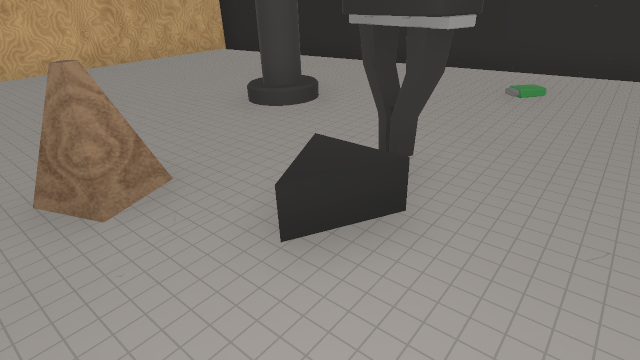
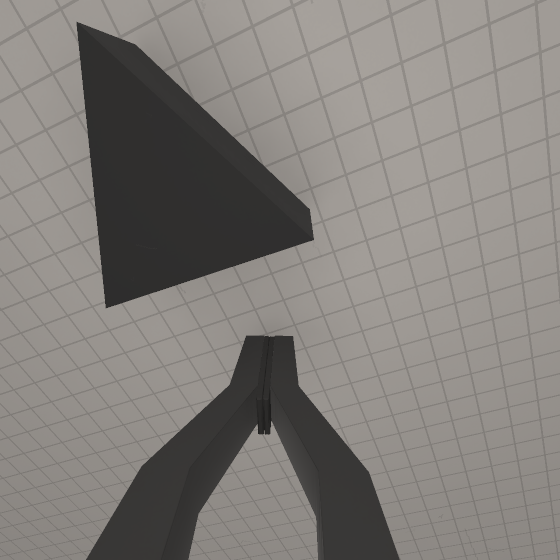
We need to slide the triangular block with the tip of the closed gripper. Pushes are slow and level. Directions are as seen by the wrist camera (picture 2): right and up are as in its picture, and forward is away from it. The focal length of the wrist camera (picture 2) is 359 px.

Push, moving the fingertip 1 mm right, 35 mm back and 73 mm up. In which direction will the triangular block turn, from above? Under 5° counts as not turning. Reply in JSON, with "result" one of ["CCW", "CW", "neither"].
{"result": "CCW"}

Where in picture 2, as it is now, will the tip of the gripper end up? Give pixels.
(269, 138)

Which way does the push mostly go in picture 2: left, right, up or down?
up

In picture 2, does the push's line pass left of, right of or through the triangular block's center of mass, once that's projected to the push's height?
Right of it
